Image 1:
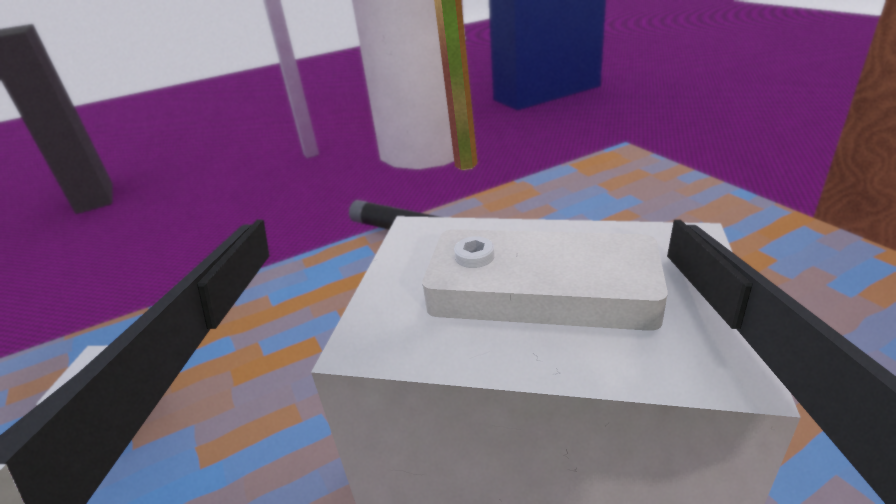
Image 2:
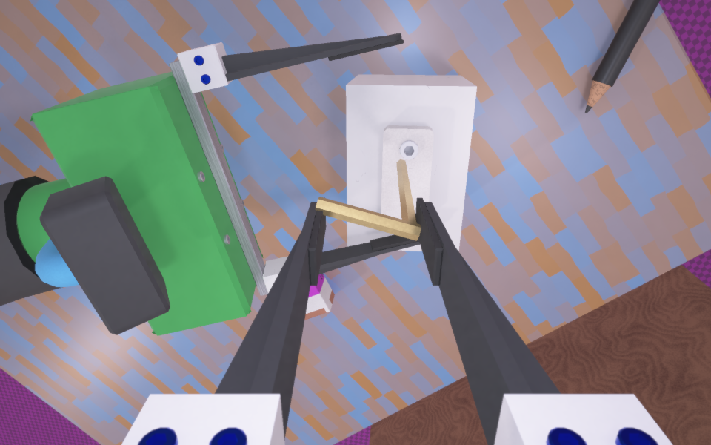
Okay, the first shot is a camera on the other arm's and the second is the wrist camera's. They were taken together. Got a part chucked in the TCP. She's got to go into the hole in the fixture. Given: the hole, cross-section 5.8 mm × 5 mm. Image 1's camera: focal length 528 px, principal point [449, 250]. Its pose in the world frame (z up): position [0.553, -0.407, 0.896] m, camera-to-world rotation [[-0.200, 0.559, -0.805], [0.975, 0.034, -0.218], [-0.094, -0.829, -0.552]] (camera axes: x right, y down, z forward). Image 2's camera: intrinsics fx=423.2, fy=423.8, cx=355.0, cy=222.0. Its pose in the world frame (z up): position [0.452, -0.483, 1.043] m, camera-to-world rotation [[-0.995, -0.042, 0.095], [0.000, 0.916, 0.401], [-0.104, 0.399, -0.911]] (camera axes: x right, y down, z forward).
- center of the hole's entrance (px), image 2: [409, 150]
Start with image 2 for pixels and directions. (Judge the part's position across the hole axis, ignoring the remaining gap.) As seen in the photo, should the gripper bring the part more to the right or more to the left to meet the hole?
It should bring it more to the right.
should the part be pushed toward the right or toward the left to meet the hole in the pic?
toward the right
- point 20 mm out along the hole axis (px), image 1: [467, 171]
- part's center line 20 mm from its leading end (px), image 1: [455, 70]
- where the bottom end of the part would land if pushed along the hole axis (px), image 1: [473, 255]
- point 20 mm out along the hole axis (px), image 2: [409, 161]
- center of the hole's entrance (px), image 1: [473, 246]
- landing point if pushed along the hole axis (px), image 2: [401, 151]
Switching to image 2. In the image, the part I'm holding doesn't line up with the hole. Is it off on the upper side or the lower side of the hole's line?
lower
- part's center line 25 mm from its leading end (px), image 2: [403, 178]
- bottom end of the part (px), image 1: [466, 166]
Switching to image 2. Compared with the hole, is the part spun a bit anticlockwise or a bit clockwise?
clockwise
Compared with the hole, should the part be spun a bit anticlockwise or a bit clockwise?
anticlockwise
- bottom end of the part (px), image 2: [401, 164]
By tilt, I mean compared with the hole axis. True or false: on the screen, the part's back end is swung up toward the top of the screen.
True
